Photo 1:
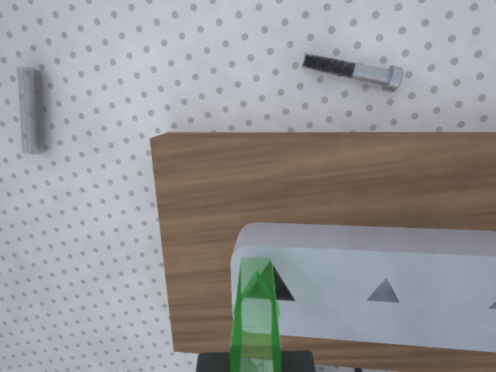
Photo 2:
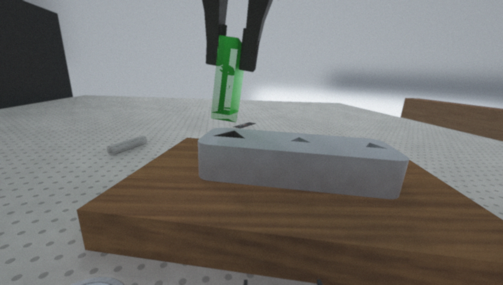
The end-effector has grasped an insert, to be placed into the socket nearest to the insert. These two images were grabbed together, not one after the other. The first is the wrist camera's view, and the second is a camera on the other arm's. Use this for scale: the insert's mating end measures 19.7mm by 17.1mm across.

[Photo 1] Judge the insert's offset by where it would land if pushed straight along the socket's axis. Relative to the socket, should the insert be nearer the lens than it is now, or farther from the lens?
Farther

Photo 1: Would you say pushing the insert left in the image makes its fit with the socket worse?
Yes

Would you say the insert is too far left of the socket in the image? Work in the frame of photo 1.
Yes

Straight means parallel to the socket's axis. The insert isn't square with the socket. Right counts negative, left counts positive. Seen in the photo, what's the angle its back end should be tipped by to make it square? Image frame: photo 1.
5°

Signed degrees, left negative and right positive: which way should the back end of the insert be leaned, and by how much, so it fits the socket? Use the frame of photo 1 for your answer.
-5°

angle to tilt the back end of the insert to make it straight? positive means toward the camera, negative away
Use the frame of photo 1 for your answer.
-6°
